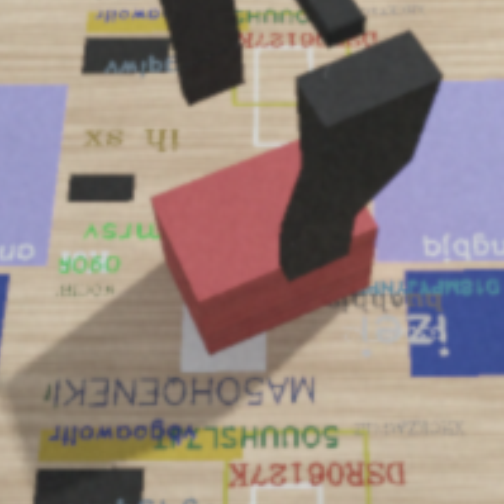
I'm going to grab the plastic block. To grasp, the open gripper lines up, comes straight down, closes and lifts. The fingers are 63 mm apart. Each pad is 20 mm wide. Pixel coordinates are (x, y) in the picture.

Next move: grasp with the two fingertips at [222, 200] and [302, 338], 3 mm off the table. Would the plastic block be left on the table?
No.
